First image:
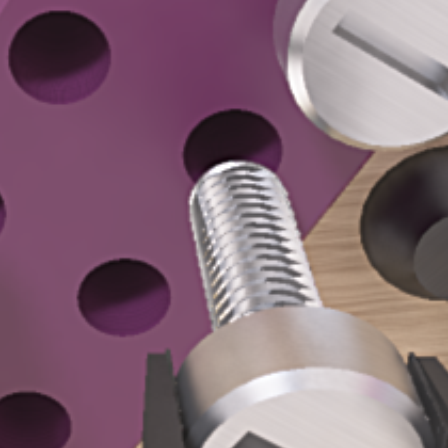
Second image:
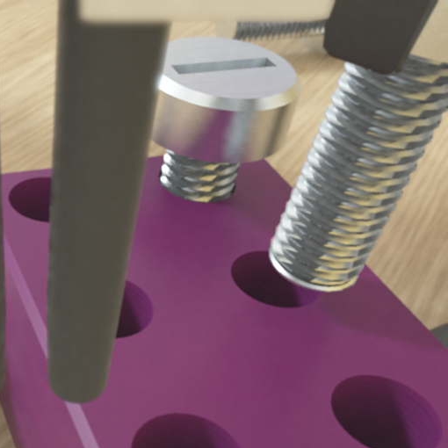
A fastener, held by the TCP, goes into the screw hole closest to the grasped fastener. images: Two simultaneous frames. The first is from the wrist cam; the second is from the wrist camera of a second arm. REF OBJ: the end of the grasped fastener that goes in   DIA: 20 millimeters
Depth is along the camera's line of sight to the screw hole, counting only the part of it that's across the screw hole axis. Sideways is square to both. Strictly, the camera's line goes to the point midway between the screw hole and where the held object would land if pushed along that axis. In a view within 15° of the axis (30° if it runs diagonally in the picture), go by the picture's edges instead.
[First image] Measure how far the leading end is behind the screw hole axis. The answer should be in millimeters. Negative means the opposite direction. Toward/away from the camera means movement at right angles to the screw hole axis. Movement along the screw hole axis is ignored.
6.1

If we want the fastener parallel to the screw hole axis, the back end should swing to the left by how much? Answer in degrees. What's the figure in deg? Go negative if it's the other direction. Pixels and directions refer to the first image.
-1

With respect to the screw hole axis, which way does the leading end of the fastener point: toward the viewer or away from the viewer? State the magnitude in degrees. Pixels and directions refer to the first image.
3° toward

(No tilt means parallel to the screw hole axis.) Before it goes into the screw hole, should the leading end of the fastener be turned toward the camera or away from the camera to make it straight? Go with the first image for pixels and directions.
away
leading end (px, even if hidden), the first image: [236, 199]
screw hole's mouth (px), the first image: [232, 153]
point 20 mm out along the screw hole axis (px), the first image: [248, 203]
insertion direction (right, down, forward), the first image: [0.01, -0.39, 0.92]
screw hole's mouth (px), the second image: [275, 278]
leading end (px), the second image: [311, 264]
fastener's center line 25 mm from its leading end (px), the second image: [356, 169]
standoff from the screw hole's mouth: 7.8 mm
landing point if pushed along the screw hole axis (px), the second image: [301, 290]
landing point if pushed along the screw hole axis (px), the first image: [231, 180]

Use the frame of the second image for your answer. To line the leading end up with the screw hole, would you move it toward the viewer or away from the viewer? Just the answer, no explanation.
away
